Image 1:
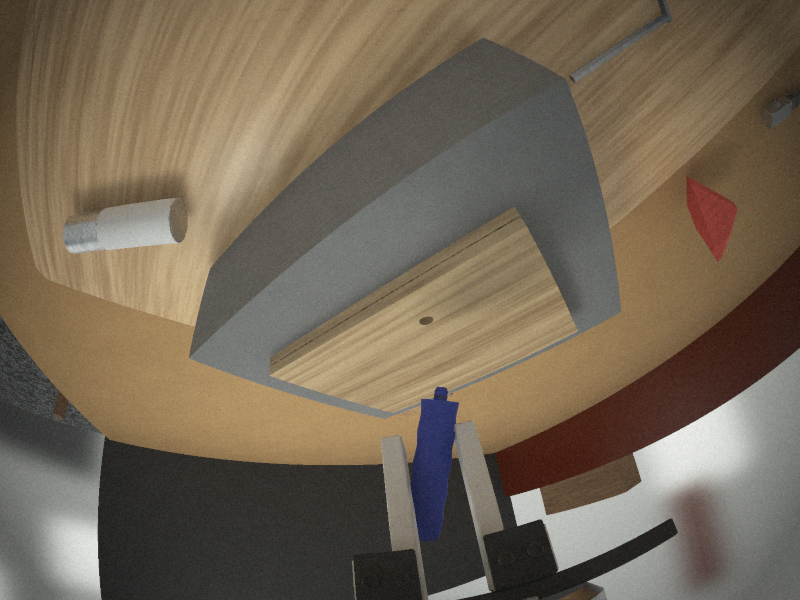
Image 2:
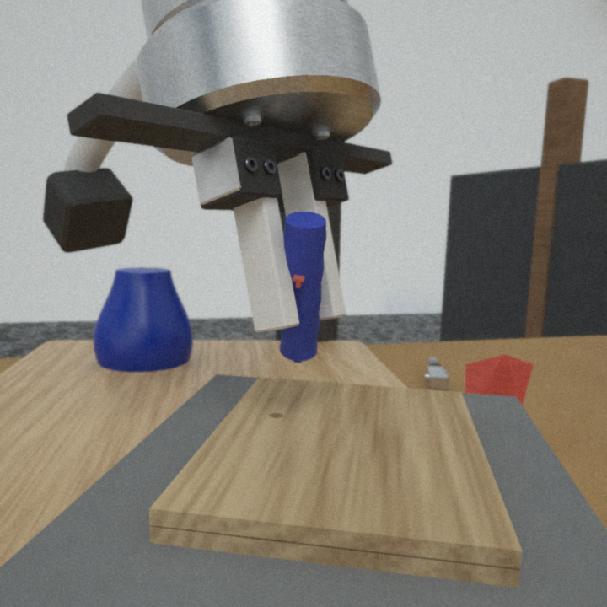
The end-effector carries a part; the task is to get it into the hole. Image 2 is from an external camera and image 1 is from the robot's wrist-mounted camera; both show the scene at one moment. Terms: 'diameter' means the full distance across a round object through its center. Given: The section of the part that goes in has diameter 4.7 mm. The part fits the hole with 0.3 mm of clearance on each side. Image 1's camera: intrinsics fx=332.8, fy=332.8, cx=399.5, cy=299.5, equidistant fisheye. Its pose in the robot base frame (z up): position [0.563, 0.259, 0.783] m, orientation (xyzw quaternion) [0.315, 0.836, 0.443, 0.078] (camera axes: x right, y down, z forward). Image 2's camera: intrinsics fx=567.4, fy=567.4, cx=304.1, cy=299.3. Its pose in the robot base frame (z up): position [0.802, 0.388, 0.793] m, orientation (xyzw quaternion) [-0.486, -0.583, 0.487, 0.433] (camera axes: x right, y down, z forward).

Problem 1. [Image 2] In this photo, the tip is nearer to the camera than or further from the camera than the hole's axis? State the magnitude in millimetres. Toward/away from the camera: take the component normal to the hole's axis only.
5 mm nearer
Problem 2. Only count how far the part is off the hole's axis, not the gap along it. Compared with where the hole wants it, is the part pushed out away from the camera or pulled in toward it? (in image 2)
Pulled in
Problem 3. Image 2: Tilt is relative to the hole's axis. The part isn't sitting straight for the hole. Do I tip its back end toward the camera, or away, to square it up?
Away
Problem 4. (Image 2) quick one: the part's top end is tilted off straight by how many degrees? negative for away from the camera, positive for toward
+24°
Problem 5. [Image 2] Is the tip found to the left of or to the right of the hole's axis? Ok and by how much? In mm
7 mm right
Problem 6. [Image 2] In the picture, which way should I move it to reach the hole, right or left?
left
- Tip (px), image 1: (441, 387)
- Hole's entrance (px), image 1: (426, 320)
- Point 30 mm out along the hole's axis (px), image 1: (444, 399)
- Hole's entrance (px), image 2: (276, 415)
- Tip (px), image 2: (297, 360)
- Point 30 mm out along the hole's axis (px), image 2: (278, 334)
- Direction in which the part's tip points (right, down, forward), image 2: [-0.05, 0.84, 0.54]
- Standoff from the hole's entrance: 22 mm
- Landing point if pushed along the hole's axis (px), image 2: (296, 421)
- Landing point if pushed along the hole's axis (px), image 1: (429, 333)
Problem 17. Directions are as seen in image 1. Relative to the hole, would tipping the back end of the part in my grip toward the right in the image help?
Yes
